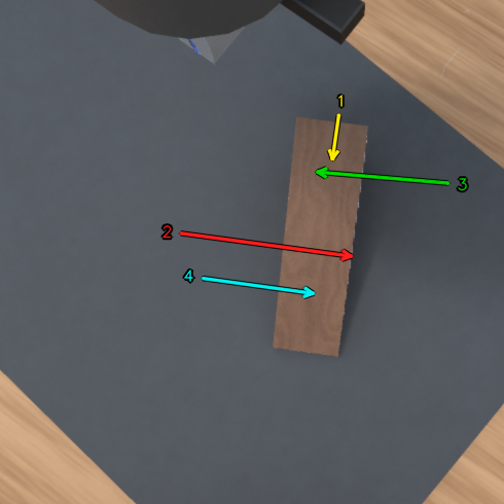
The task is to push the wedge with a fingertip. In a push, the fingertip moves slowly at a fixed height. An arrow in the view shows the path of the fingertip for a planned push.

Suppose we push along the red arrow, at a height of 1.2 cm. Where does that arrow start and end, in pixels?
From (181, 233) to (351, 256)

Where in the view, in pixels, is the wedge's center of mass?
(323, 216)

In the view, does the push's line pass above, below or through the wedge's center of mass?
Below it

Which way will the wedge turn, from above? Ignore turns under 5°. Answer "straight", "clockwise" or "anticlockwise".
anticlockwise
